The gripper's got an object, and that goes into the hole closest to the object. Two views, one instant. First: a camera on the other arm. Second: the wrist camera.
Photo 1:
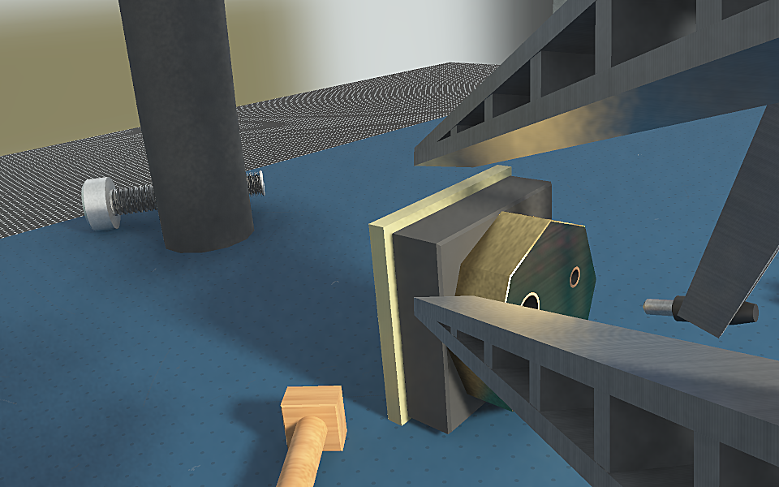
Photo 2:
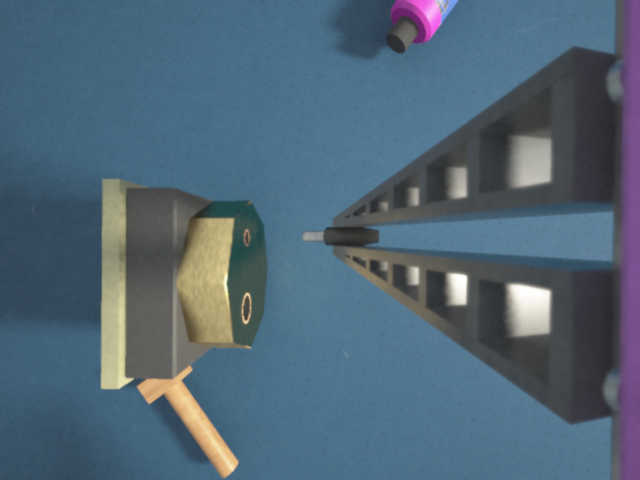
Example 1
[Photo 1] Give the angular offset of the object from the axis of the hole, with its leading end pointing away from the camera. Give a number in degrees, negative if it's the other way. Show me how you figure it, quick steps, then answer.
If it were straight, the object would be seen about 72° from end-on
It's seen about 66° from end-on
Its tail end leans 72 - 66 = 6° toward the camera, so its leading end points away from the camera
=> +6
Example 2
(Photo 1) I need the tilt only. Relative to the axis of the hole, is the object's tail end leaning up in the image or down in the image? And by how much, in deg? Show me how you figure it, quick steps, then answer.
Leading end at (645, 306)
30 mm back along its center line: (737, 311)
If it were straight, that would be at (738, 329)
The difference has a component of 16.9 px up in the image
At about 3.13 px/mm, that's 16.9 / 3.13 = 5.4 mm
Its tail end leans asin(5.4 / 30) = 10° that way, so its leading end points down in the image
=> Up, 10 degrees
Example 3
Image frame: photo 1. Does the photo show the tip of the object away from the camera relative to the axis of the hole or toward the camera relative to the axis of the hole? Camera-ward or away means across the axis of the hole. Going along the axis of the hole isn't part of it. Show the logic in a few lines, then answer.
Photo 1: leading end at (645, 306), hole at (574, 277)
Photo 2: leading end at (304, 236), hole at (246, 237)
Let g be the gap along the axis, d the offset away from photo 1's camera, and s the offset downward in photo 1
s ≈ 4.2 mm
In photo 1 it looks 25.4 mm out along the axis: 0.91 g + 0.41 d = 25.4
In photo 2 it looks -0.7 mm across the axis (down is positive): -0.88 d + 0.48 s = -0.7
Solving: g = 26.5 mm, d = 3.1 mm
=> Away
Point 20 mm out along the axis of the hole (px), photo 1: (627, 289)
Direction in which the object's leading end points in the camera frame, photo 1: [-0.71, 0.01, 0.70]
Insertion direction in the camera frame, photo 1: [-0.75, -0.18, 0.64]
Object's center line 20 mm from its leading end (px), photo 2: (345, 236)
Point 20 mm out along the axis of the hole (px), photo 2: (289, 237)
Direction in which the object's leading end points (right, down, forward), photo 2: [-0.96, 0.00, 0.27]
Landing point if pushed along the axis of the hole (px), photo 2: (250, 236)
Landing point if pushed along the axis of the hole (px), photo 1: (575, 289)
